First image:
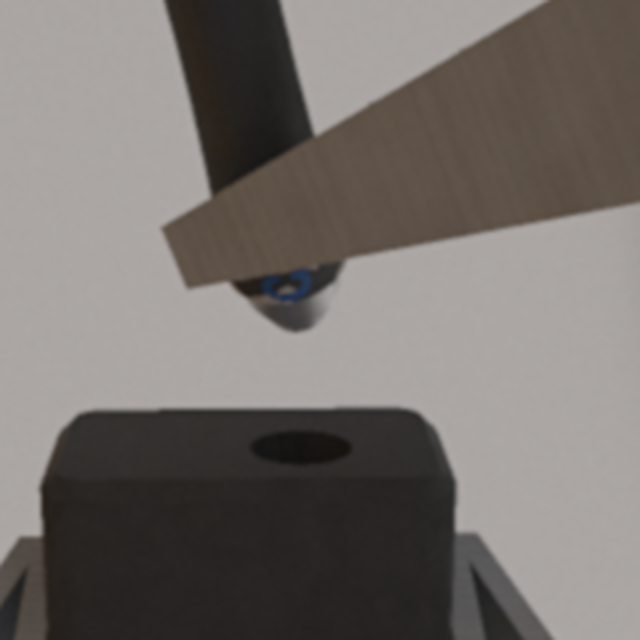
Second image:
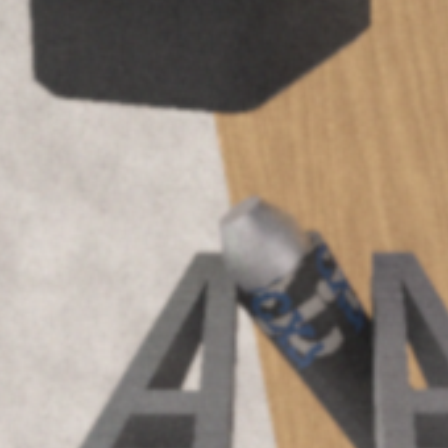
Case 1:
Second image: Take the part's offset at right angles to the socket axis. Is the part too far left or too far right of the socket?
right

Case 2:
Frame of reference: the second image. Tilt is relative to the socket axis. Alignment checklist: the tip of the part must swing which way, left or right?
right

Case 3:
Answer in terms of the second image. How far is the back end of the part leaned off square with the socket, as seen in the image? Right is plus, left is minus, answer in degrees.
33°
